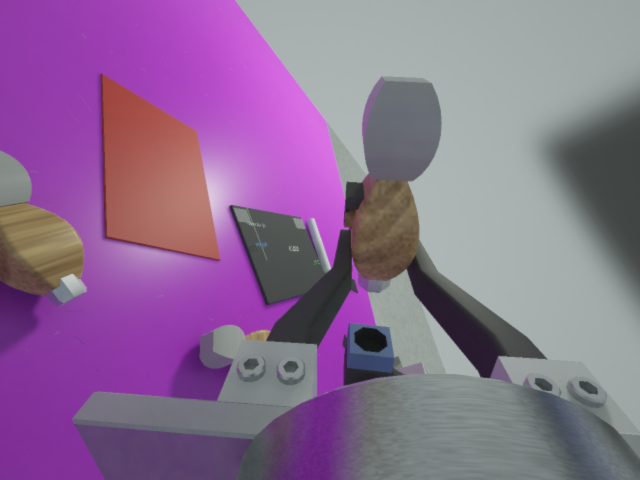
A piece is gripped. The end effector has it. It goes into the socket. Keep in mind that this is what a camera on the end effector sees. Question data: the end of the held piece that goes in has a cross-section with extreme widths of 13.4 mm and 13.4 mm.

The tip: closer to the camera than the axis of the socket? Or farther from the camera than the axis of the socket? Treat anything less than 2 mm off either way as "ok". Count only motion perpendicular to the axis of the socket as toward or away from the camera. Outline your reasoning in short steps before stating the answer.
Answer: Tip at [372, 283], socket at [370, 339]
Gap along the axis ≈ 21.2 mm
Pushed straight in, it lands at [365, 321]
Its miss has a component of 16.3 px farther from the camera
Scale that way ≈ 1.56 px/mm
Offset = 16.3 / 1.56 = 10.4 mm
So: Farther
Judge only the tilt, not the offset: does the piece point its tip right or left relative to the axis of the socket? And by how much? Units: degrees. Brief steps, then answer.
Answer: Tip at [372, 283]
50 mm back along its center line: [390, 171]
If it were straight, that would be at [393, 168]
The difference has a component of 2.4 px left
At about 2.92 px/mm, that's 2.4 / 2.92 = 0.8 mm
Its back end leans asin(0.8 / 50) = 1° that way, so its tip points right
So: 1 deg right
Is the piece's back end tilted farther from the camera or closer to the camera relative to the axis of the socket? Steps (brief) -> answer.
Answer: Tip at [372, 283]
50 mm back along its center line: [390, 171]
If it were straight, that would be at [393, 168]
The difference has a component of 3.2 px closer to the camera
At about 0.72 px/mm, that's 3.2 / 0.72 = 4.4 mm
Its back end leans asin(4.4 / 50) = 5° that way, so its tip points farther from the camera
So: Closer
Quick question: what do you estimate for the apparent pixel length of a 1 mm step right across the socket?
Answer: 2.4
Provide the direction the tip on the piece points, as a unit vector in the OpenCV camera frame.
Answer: [-0.03, 0.84, 0.54]
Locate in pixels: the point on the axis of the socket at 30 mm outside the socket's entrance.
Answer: [381, 281]
